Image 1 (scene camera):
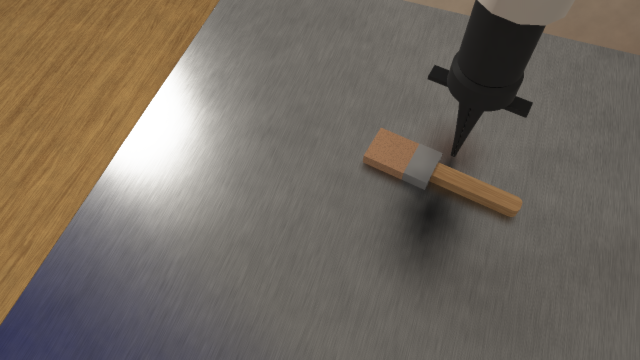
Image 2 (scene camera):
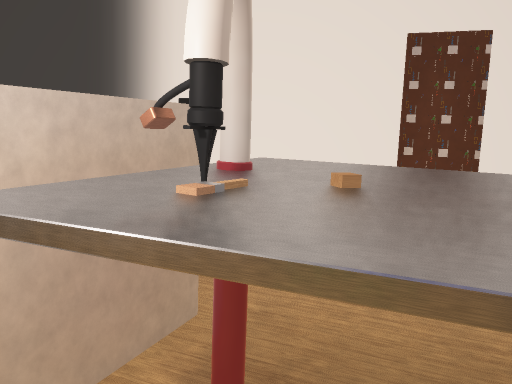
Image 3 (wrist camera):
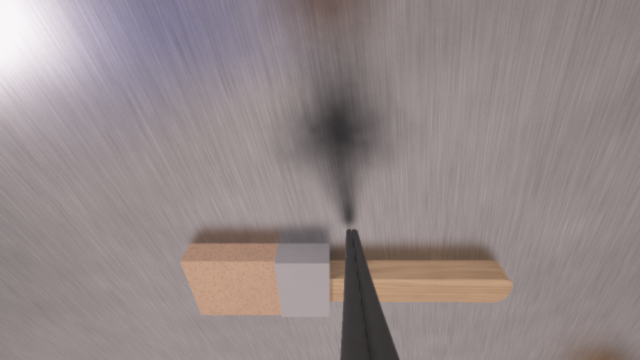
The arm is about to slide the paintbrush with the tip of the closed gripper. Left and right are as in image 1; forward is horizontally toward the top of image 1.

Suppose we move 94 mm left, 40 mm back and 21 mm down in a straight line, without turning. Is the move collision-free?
No
